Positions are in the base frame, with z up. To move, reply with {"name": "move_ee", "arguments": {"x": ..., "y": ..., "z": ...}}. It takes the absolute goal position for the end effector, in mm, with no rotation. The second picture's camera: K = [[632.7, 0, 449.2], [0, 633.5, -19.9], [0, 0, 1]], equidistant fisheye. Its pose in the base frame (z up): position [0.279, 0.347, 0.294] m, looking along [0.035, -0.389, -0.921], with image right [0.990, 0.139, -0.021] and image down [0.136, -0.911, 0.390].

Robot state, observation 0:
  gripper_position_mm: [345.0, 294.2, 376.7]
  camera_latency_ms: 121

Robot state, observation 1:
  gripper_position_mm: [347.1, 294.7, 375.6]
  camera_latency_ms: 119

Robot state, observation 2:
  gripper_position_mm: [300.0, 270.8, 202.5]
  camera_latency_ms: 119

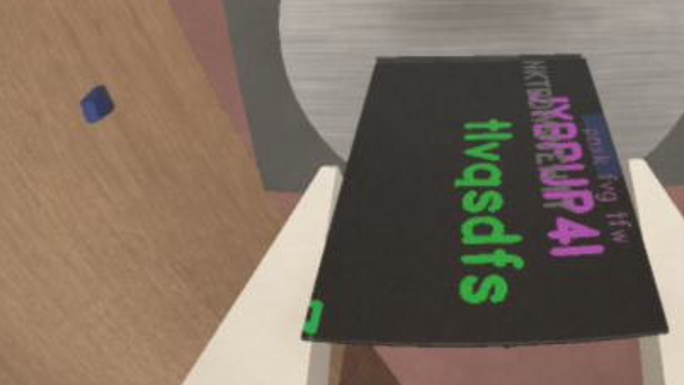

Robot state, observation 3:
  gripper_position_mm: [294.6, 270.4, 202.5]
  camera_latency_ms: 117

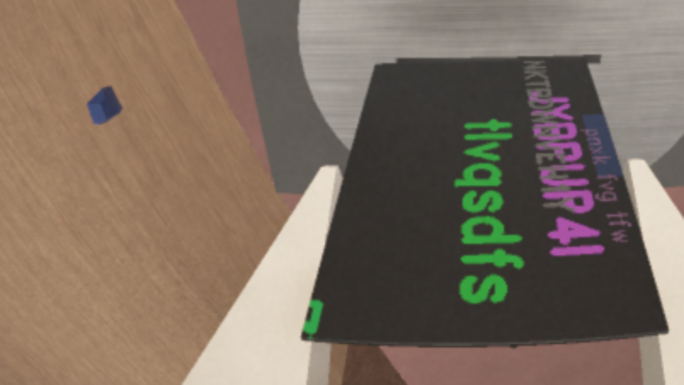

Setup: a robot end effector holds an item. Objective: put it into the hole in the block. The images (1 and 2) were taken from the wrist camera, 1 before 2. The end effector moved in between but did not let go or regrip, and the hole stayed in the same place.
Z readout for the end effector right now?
202.5

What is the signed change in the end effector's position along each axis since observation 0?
[-50.4, -23.8, -174.2]
